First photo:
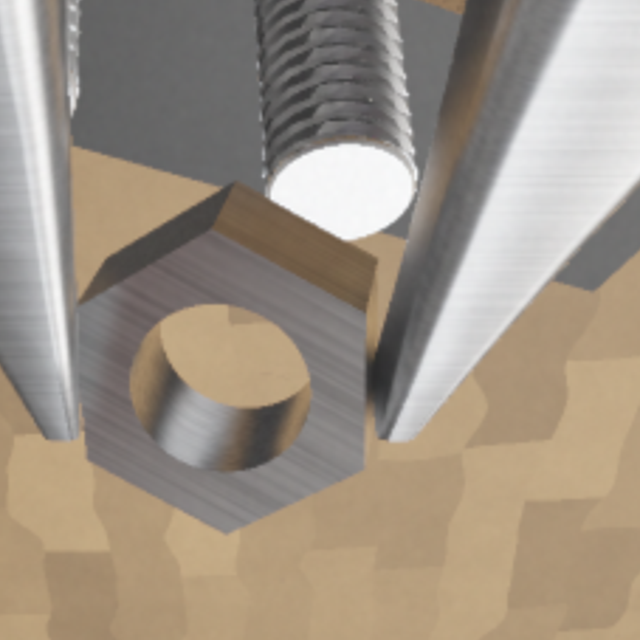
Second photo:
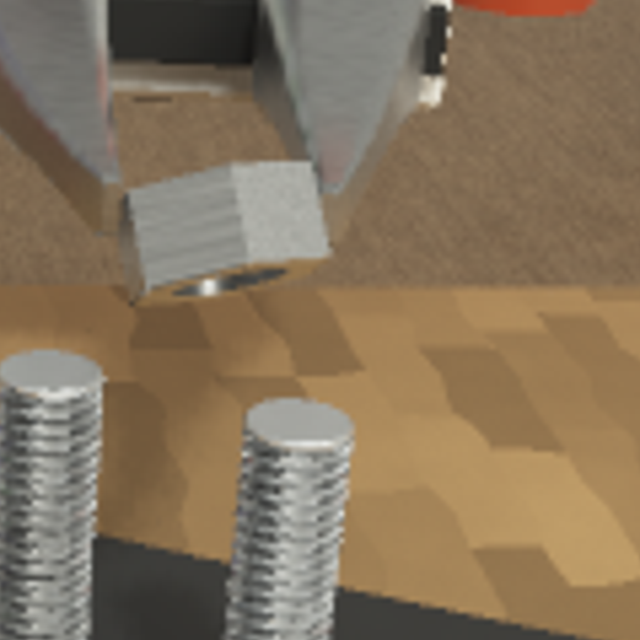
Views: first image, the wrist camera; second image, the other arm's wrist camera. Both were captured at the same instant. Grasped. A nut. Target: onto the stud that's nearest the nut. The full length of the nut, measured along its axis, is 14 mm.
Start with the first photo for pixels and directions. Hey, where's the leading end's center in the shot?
(242, 330)
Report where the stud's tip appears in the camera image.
(340, 194)
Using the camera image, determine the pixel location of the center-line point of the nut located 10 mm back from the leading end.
(225, 373)
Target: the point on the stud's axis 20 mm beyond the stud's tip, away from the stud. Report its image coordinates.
(354, 354)
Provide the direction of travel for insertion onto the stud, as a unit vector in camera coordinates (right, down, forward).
[0.00, -0.89, 0.46]
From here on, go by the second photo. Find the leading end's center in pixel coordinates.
(229, 283)
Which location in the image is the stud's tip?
(299, 420)
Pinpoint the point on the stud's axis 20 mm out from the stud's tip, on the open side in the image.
(312, 287)
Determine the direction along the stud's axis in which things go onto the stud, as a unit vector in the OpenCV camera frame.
[-0.05, 0.94, 0.34]
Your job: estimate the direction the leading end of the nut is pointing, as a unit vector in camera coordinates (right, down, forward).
[0.19, 0.97, -0.17]
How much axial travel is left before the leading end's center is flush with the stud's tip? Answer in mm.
19.1 mm
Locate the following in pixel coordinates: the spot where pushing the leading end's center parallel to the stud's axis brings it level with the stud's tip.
(219, 409)
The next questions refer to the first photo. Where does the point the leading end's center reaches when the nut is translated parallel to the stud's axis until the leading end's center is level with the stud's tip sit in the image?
(235, 177)
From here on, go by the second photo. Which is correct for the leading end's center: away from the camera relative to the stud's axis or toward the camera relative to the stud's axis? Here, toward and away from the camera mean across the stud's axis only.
away
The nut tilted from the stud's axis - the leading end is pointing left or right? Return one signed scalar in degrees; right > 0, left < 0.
+16
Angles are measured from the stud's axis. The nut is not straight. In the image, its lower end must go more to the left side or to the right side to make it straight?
left
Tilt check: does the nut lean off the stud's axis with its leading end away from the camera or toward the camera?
toward
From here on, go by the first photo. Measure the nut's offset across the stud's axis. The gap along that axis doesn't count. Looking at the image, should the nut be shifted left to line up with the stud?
No
